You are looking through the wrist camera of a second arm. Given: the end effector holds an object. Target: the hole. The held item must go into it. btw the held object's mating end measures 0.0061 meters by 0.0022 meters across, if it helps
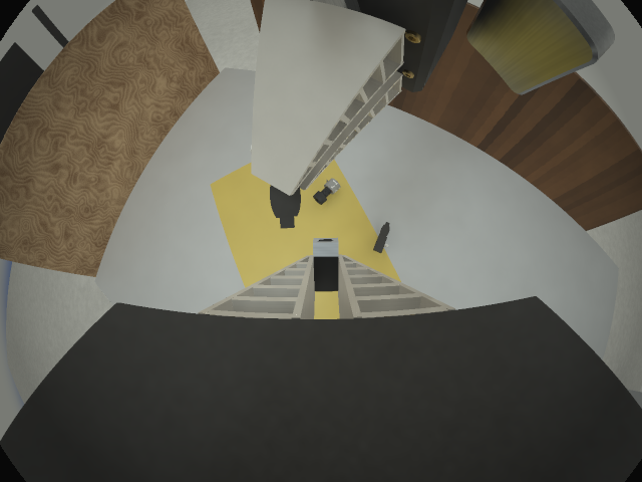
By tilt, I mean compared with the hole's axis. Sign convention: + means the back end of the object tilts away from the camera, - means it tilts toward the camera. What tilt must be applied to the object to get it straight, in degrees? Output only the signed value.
+7

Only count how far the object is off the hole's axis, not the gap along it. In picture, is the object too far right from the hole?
No
